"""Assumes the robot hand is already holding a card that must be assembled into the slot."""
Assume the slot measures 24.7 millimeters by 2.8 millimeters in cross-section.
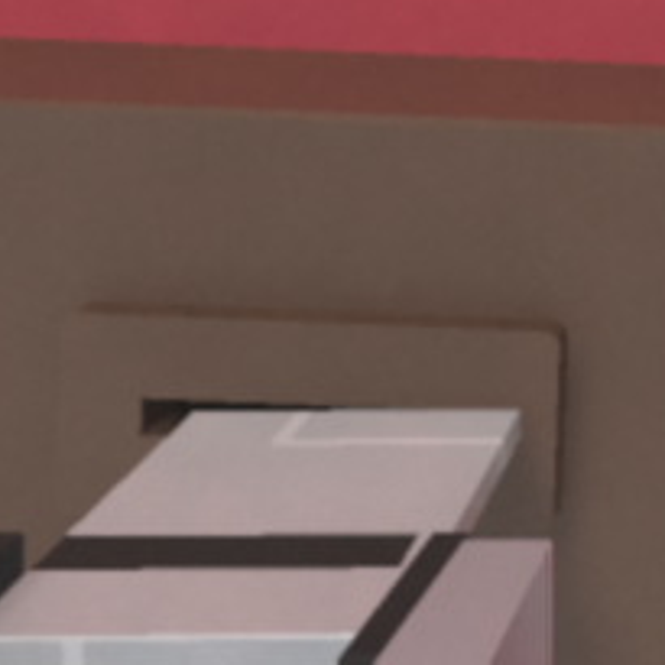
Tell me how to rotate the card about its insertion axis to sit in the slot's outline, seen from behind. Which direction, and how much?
Clockwise, 2.4 degrees

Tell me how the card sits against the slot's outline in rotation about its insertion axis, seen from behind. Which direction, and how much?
Counterclockwise, 2.4 degrees

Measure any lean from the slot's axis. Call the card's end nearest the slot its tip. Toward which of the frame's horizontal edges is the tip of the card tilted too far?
Toward the top edge

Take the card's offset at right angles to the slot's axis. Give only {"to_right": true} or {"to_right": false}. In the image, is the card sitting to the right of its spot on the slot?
{"to_right": true}

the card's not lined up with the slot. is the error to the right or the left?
to the right
